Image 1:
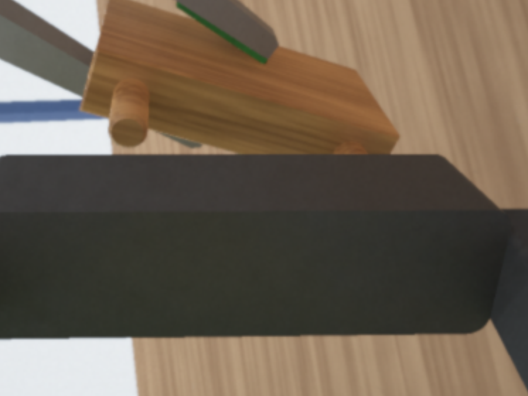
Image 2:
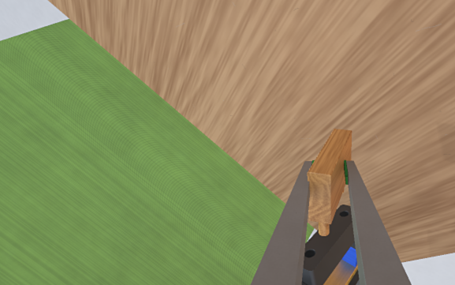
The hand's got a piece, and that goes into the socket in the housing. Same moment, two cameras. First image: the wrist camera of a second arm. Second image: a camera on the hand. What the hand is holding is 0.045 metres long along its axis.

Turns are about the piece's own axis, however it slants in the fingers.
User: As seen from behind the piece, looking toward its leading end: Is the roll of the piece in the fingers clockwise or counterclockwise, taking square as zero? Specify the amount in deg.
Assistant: clockwise, 15°
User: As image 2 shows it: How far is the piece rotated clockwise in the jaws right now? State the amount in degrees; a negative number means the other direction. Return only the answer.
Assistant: 15
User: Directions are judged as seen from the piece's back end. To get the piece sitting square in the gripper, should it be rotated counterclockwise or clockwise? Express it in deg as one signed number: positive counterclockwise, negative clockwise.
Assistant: 15
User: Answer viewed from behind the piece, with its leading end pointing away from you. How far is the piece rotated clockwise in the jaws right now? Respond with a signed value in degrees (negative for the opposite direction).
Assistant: 15
